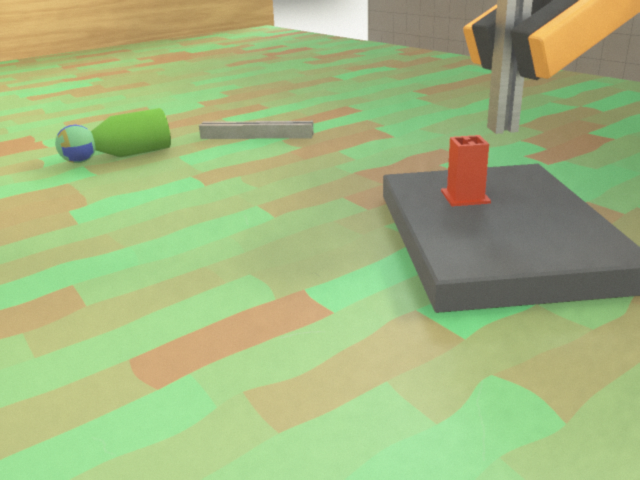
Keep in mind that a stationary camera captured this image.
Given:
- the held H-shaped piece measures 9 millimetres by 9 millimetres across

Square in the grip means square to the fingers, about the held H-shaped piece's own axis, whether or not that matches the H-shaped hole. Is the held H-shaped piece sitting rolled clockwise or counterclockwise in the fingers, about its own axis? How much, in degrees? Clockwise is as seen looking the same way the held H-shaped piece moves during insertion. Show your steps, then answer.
Across its bottom, its midline runs from (491, 130) to (513, 128)
Square in the fingers, that would run from (493, 131) to (511, 127)
So it's rolled about 21° clockwise
Answer: clockwise, 21 degrees
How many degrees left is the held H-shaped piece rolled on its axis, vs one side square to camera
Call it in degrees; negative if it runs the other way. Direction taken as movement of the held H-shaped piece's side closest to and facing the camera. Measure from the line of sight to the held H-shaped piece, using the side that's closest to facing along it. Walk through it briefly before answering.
Across its bottom, its midline runs from (491, 130) to (513, 128)
Square to the camera, that would run from (490, 129) to (514, 130)
So it's rolled about 24° right
Answer: -24
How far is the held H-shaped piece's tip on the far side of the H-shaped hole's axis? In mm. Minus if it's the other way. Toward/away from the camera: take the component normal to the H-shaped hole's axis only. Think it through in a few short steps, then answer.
Bottom at (502, 129), H-shaped hole at (469, 140)
Gap along the axis ≈ 6.2 mm
Pushed straight in, it lands at (500, 144)
Its miss has a component of 3.3 px towards the camera
Scale that way ≈ 0.77 px/mm
Offset = 3.3 / 0.77 = 4.3 mm
Answer: -4.3
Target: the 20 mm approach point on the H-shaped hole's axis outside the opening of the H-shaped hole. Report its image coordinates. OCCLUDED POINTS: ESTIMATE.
(472, 91)
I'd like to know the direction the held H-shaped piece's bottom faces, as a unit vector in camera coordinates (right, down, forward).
[0.05, 0.89, 0.45]
